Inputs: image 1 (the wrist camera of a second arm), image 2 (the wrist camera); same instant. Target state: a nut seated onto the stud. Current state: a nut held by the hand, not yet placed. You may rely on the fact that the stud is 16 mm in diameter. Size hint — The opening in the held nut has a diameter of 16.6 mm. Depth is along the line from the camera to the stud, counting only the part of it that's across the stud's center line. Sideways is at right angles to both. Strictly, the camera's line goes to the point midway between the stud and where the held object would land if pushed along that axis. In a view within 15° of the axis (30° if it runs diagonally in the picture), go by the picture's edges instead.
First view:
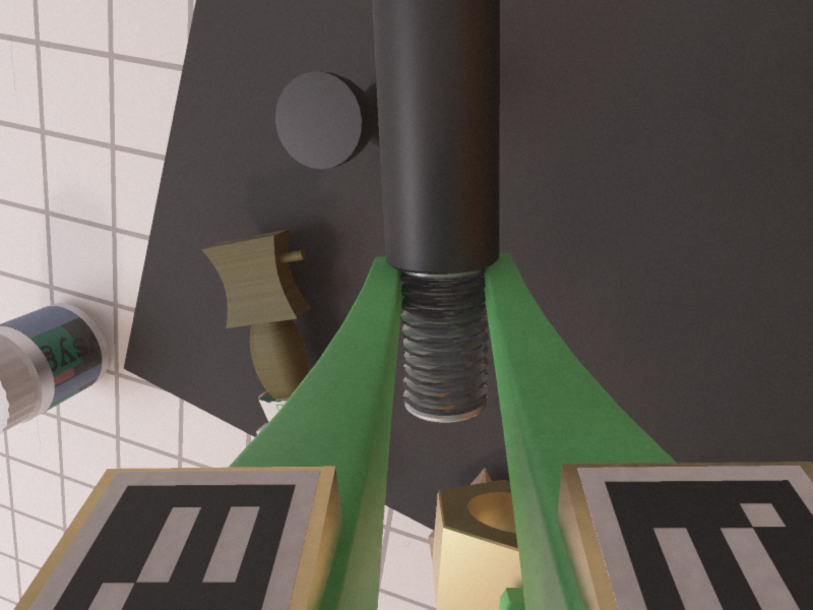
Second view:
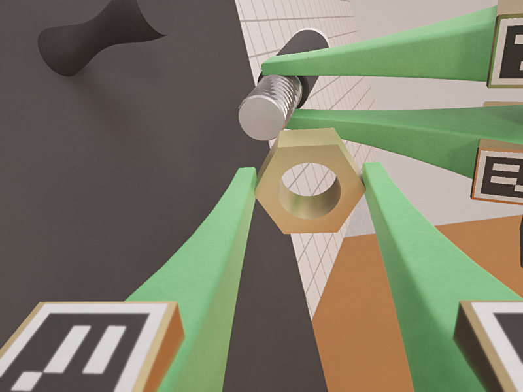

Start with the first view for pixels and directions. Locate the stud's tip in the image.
[445, 403]
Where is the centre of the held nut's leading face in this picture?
[517, 511]
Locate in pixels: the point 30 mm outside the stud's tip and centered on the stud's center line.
[449, 539]
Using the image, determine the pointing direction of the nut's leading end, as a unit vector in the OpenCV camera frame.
[0.07, -0.99, -0.09]
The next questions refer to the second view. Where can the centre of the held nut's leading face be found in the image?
[308, 171]
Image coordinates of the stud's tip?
[260, 119]
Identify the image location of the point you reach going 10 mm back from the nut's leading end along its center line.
[308, 185]
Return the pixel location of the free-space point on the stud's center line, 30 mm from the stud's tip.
[227, 167]
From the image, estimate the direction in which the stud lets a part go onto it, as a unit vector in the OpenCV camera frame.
[0.28, -0.55, 0.78]
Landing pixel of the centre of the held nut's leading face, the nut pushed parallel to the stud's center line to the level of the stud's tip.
[315, 152]
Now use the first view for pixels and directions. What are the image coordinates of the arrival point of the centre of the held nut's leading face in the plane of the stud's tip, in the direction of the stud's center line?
[518, 448]
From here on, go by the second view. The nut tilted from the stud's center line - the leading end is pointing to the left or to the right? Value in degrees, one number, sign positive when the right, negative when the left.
-7.3
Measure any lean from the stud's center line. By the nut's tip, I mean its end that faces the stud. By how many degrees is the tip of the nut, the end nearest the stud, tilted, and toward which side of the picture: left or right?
7.3° to the left
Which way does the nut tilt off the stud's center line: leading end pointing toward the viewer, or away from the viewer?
Away
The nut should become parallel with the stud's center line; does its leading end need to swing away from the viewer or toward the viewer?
Toward
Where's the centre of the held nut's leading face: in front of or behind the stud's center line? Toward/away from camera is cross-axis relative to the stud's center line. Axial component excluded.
Behind
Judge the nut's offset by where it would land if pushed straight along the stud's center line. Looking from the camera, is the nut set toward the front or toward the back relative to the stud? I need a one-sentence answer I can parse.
It is set toward the back.
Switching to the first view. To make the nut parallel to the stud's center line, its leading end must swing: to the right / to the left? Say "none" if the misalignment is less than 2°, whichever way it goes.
Left
